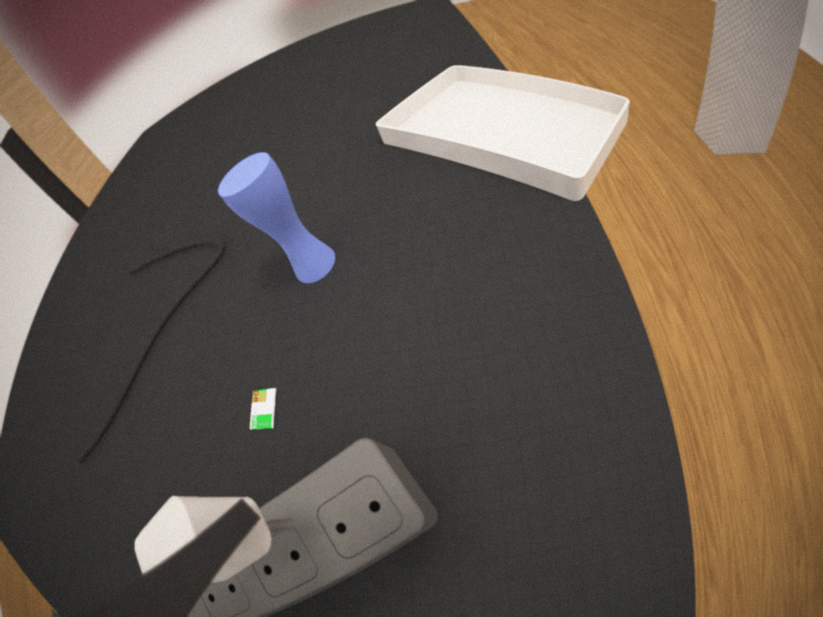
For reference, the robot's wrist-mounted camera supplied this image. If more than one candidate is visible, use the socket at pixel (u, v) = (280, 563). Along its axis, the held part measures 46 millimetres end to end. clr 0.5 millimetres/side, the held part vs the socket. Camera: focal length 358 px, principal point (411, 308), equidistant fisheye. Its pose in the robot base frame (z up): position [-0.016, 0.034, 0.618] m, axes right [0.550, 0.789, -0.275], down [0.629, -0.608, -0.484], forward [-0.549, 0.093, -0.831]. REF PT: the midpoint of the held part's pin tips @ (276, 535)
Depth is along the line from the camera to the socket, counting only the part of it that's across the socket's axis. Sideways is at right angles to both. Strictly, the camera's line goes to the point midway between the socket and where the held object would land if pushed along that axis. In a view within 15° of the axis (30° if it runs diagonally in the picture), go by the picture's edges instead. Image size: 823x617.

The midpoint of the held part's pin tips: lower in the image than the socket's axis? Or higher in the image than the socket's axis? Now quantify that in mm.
11.7 mm higher
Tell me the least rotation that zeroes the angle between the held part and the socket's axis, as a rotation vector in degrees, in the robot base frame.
[-11, -1, 0]
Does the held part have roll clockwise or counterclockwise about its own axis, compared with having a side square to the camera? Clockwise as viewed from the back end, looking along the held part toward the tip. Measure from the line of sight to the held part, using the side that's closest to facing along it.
counterclockwise
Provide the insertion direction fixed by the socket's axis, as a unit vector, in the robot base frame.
[0.00, 0.00, -1.00]
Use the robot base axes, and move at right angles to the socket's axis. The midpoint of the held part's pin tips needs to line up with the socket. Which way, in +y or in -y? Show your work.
Move down in the image ≈ 11.7 mm, along [0.95, -0.32, 0.00]
Move away from the camera ≈ 32.0 mm, along [-0.32, -0.95, 0.00]
y: 11.7 × -0.32 + 32.0 × -0.95 = -34.1 mm
=> -y
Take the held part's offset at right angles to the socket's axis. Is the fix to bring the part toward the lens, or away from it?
Away from the lens, 32.0 mm.
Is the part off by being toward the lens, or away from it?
Toward the lens, 32.0 mm.
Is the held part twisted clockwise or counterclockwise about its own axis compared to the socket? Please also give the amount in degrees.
1 degree counterclockwise
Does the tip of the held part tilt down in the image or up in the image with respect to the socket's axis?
up
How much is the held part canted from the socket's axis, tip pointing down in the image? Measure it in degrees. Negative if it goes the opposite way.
-4
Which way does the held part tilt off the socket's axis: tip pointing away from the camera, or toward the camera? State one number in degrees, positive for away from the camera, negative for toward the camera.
-10
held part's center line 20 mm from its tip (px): (230, 541)
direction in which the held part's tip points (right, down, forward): [0.41, 0.36, 0.84]
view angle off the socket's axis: 37 degrees
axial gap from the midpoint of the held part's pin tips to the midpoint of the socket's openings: 41.7 mm
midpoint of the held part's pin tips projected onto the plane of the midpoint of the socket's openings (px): (332, 530)
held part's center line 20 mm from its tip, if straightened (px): (237, 536)
